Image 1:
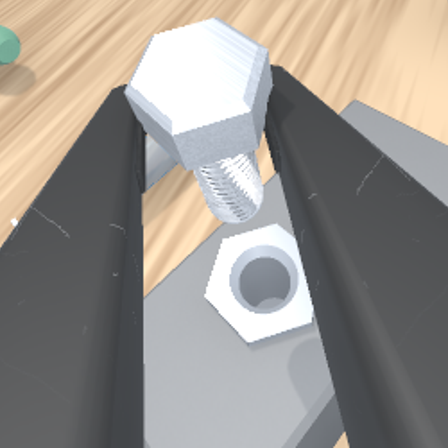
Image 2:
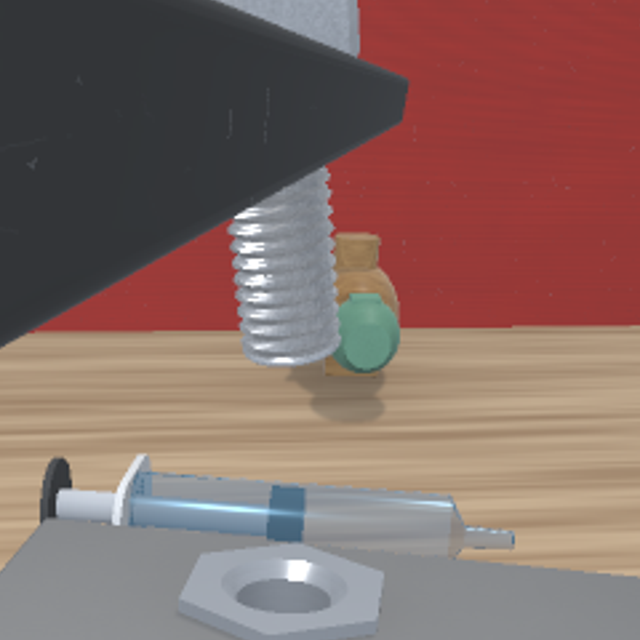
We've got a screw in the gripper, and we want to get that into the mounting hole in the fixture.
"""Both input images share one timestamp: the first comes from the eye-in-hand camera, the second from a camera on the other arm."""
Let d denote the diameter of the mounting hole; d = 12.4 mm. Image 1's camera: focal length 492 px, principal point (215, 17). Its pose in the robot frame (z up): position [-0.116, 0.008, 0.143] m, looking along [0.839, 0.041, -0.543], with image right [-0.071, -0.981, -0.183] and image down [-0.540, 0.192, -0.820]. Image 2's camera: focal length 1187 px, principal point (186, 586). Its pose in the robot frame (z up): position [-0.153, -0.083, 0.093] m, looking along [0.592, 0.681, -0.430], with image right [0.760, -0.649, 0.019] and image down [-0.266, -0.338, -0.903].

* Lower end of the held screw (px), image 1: (235, 195)
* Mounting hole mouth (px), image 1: (263, 277)
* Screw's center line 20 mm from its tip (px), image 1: (219, 145)
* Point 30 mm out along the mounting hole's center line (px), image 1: (244, 198)
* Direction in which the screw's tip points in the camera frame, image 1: [0.16, 0.70, 0.70]
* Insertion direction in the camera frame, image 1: [0.18, 0.82, 0.54]
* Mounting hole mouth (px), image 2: (284, 585)
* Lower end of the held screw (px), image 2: (291, 348)
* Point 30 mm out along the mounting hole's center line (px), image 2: (298, 355)
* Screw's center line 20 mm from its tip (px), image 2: (276, 177)
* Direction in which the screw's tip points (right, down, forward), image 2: [0.13, 0.83, 0.54]
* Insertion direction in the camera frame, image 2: [-0.02, 0.90, 0.43]
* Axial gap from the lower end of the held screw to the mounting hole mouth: 30.4 mm
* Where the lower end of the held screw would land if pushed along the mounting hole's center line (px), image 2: (278, 579)
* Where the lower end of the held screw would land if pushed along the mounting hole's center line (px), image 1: (255, 276)
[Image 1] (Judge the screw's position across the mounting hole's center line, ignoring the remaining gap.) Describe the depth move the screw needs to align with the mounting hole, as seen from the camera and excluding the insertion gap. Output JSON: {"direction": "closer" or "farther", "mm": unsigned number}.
{"direction": "closer", "mm": 0.7}
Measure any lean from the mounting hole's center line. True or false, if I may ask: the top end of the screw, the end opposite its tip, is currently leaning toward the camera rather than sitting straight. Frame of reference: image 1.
True
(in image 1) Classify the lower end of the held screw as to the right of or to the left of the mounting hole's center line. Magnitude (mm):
1.6 mm left
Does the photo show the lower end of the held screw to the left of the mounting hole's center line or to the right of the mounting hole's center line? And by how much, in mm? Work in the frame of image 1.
1.6 mm left
